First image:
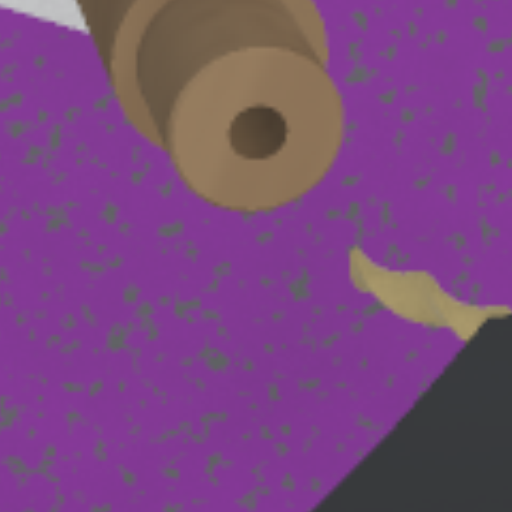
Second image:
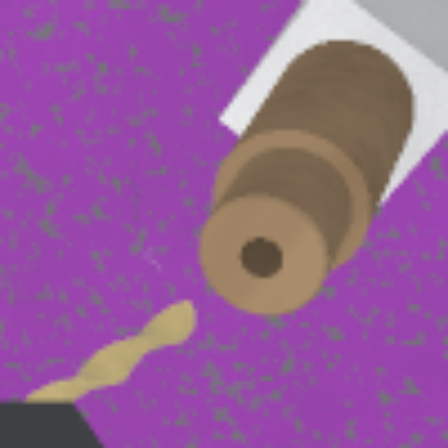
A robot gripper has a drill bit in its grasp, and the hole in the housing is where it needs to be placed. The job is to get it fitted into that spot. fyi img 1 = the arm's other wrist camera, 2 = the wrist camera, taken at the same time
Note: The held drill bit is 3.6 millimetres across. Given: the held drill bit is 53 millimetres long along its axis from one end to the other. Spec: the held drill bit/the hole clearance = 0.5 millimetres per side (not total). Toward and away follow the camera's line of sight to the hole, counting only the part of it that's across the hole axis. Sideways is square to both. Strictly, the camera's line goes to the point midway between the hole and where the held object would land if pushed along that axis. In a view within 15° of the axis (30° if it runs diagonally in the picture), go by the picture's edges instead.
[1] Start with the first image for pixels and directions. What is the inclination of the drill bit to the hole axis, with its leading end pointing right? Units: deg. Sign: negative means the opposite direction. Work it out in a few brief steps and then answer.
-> Leading end at (358, 269)
10 mm back along its center line: (444, 307)
If it were straight, that would be at (394, 336)
The difference has a component of 57.7 px right
At about 14.35 px/mm, that's 57.7 / 14.35 = 4.0 mm
Its tail end leans asin(4.0 / 10) = 24° that way, so its leading end points left
Answer: -24
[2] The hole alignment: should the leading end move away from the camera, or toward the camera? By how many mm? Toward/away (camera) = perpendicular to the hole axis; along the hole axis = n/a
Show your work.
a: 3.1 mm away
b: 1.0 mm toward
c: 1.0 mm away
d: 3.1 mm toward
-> The first image: leading end at (358, 269), hole at (258, 133)
The second image: leading end at (188, 316), hole at (261, 258)
Let g be the gap along the axis, d the offset away from the first image's camera, and s the offset to the right in the first image
s ≈ 2.0 mm
In the first image it looks 12.0 mm out along the axis: 0.47 g + 0.89 d - 0.01 s = 12.0
In the second image it looks 8.2 mm out along the axis: 0.47 g - 0.7 d + 0.53 s = 8.2
Solving: g = 19.8 mm, d = 3.1 mm
Answer: d
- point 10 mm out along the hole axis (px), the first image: (286, 189)
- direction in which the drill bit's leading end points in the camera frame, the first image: [-0.66, -0.29, 0.70]
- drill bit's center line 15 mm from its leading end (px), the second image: (84, 383)
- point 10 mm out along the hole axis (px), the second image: (239, 299)
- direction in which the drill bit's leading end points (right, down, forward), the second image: [0.68, -0.42, 0.60]
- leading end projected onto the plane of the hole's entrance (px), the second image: (238, 232)
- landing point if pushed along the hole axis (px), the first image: (296, 153)
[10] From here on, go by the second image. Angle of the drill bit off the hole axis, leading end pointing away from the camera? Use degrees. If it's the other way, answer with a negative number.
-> -13
